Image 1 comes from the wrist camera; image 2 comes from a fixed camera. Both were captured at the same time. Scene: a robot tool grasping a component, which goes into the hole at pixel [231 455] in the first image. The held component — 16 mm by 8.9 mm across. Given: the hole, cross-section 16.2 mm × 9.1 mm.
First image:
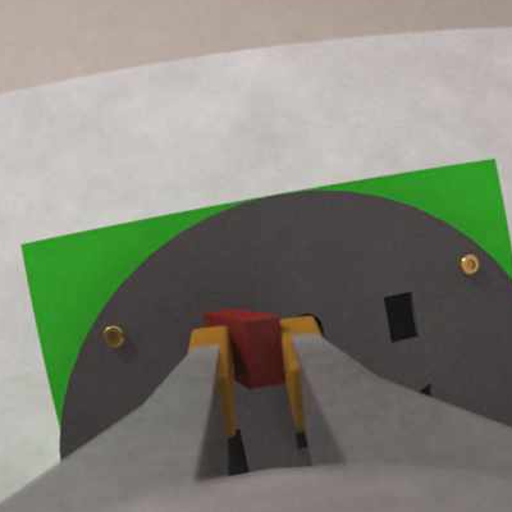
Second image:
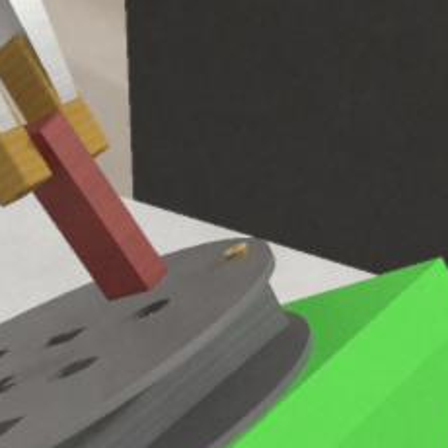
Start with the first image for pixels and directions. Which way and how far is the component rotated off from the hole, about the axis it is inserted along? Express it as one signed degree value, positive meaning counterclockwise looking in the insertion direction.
-4°

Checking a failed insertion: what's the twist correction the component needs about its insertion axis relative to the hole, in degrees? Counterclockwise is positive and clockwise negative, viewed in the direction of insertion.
4°

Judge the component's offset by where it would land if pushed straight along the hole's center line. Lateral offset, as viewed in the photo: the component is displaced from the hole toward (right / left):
Left

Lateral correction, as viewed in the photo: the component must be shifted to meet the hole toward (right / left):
Right

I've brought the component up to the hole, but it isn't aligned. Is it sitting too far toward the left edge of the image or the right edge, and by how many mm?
The left edge, 3 mm

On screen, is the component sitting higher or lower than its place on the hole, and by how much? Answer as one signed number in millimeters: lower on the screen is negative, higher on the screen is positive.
+39 mm

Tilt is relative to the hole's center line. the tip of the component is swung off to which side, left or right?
left

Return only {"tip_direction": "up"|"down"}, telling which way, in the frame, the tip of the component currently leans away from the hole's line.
{"tip_direction": "down"}

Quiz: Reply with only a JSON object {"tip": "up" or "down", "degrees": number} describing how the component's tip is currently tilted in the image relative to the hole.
{"tip": "down", "degrees": 2}

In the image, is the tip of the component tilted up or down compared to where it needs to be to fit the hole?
down
